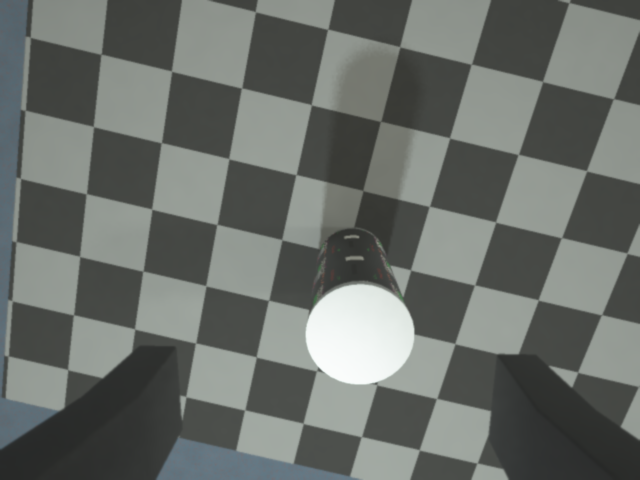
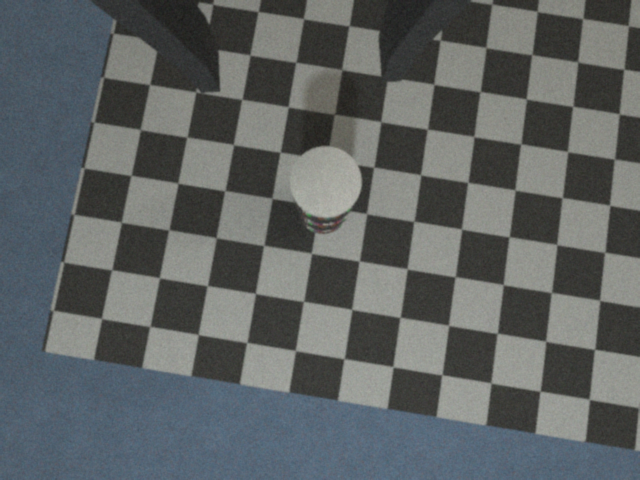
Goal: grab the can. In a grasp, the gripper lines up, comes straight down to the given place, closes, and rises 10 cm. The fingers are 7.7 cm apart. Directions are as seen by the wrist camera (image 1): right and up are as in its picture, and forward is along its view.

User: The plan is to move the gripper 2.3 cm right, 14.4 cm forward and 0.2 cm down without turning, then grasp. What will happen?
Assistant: It's held firmly, and lifts cleanly.

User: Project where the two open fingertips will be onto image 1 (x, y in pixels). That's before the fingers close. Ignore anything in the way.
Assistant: (299, 308) and (434, 311)

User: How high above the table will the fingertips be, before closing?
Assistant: 9.8 cm

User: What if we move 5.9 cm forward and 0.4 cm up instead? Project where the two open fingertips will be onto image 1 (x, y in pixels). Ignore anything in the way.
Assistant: (228, 326) and (431, 331)

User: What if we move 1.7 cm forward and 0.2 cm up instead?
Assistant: (198, 363) and (468, 370)

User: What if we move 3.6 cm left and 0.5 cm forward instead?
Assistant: (47, 383) and (342, 390)

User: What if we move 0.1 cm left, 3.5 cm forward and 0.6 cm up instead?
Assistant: (211, 336) and (447, 341)

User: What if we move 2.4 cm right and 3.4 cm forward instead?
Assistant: (286, 354) and (526, 360)

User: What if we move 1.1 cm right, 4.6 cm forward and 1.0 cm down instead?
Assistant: (252, 375) and (473, 380)

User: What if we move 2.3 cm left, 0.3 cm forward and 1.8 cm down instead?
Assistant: (94, 455) and (397, 465)

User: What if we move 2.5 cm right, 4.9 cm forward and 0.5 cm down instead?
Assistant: (292, 357) and (509, 362)
